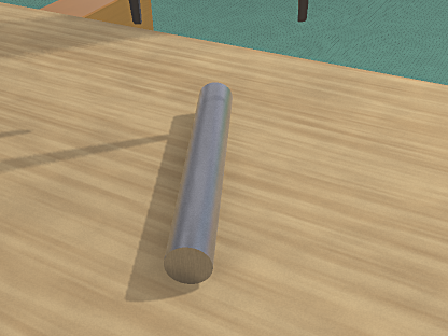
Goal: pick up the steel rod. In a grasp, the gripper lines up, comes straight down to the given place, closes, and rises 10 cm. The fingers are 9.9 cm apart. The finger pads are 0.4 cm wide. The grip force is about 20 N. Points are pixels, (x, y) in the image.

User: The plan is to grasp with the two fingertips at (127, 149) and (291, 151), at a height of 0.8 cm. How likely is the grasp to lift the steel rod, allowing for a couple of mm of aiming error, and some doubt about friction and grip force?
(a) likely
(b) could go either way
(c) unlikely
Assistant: a
